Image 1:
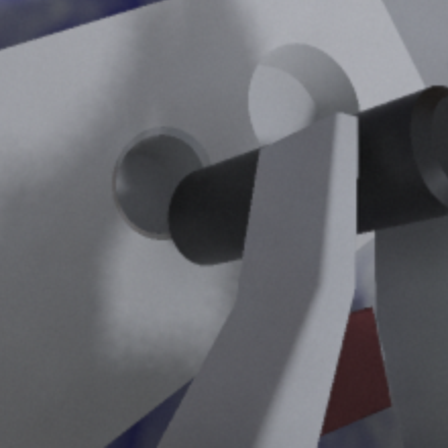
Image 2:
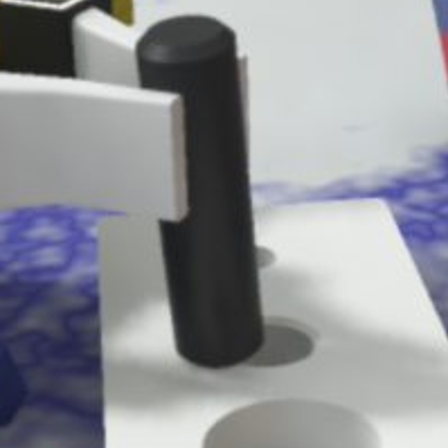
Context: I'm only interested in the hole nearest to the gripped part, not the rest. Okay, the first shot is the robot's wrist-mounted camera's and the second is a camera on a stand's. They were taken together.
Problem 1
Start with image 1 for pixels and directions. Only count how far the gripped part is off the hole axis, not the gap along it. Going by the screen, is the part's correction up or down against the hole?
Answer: The correction is up on the screen.
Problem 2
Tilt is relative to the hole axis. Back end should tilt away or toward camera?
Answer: toward
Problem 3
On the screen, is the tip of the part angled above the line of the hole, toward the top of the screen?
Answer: Yes
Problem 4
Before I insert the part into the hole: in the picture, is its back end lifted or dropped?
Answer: Dropped
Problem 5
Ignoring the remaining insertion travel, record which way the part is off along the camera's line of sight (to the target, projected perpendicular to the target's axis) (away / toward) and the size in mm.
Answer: Away, 4.3 mm
